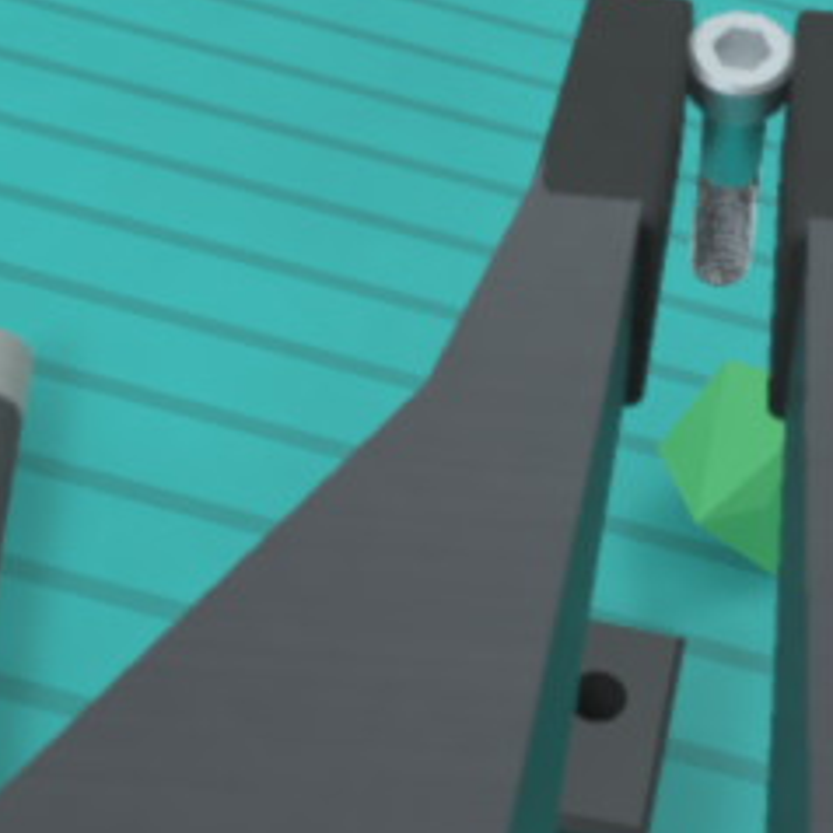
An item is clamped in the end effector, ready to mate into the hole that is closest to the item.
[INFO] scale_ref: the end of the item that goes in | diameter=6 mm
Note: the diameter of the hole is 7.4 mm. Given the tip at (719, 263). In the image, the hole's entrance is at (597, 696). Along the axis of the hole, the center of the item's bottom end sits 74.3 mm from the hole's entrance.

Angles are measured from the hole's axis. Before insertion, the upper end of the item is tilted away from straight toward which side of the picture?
Left
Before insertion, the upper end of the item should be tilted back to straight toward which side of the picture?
Right
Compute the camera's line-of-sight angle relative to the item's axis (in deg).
33
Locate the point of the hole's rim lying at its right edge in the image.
(627, 702)
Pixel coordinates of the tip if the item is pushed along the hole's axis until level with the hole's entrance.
(617, 726)
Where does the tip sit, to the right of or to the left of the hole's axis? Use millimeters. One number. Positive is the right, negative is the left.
3.2
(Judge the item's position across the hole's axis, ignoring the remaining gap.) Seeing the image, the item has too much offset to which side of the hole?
The right
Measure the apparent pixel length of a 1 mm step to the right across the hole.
8.2
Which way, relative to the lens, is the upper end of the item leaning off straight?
Toward the lens
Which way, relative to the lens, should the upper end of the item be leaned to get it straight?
Away from the lens
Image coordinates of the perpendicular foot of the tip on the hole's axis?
(693, 234)
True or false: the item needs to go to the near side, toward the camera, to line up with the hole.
False
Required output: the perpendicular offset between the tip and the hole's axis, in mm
4.8
